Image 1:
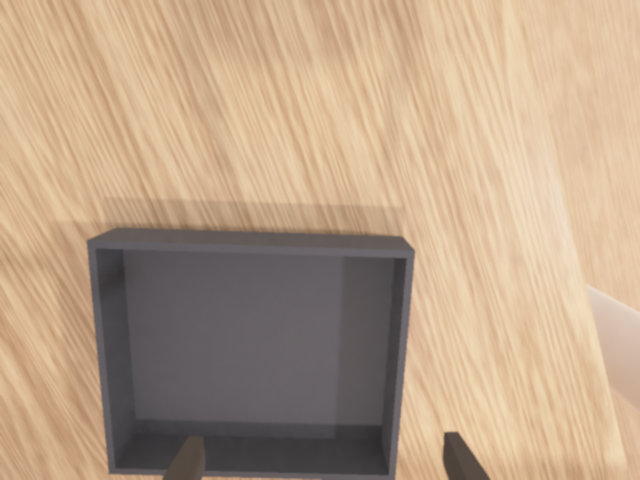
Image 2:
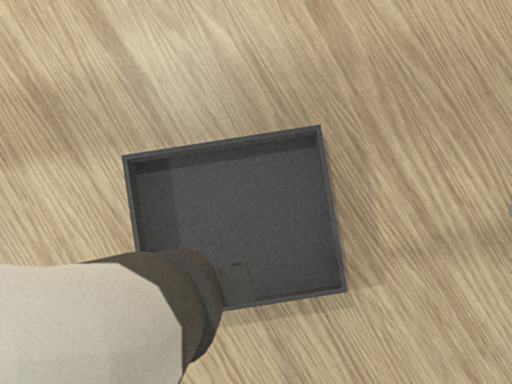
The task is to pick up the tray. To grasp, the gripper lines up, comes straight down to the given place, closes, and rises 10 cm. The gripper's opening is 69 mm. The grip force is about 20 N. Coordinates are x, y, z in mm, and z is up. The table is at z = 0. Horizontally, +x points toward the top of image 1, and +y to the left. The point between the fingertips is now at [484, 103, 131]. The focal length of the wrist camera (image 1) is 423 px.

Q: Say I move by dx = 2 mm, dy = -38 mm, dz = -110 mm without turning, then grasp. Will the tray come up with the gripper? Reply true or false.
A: true

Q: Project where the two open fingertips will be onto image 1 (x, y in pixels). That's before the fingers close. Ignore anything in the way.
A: [328, 301] and [455, 299]
